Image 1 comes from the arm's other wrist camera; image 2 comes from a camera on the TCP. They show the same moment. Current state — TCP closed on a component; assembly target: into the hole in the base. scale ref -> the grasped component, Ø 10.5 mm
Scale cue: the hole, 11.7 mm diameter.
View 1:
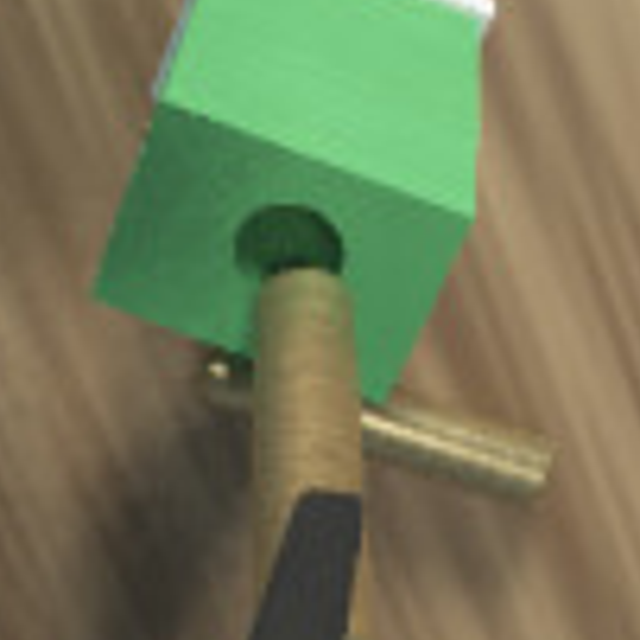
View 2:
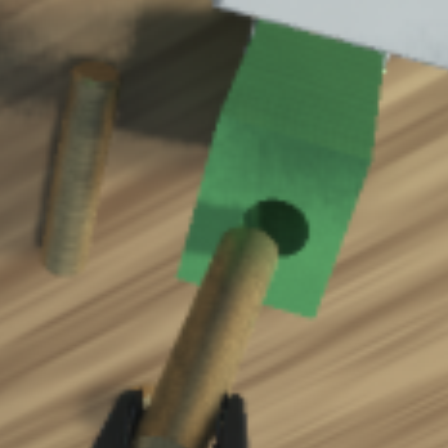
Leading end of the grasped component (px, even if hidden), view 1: (304, 301)
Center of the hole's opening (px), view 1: (288, 252)
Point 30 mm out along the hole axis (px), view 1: (256, 429)
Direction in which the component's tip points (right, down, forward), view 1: [-0.14, -0.56, 0.81]
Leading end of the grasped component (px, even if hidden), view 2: (250, 247)
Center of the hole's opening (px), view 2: (275, 229)
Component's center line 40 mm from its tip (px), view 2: (180, 419)
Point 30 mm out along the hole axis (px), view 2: (248, 336)
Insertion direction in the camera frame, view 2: [0.07, -0.46, 0.89]
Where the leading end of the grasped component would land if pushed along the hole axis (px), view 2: (252, 238)
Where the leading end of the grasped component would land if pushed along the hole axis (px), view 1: (306, 287)

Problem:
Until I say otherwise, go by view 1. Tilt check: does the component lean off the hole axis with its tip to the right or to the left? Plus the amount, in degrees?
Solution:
Left, 7°

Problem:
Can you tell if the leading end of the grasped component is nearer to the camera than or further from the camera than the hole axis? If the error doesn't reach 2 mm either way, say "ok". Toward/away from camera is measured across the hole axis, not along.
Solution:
Further

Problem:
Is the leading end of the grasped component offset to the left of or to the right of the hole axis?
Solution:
Right

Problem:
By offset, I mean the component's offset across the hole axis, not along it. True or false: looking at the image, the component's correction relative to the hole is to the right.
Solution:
False

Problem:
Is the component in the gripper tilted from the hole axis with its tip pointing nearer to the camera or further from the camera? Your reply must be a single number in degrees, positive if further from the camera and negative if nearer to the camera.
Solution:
-5

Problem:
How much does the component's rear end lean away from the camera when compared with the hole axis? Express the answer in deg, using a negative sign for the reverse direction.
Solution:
5

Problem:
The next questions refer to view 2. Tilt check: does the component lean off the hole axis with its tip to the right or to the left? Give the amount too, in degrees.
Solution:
Right, 4°
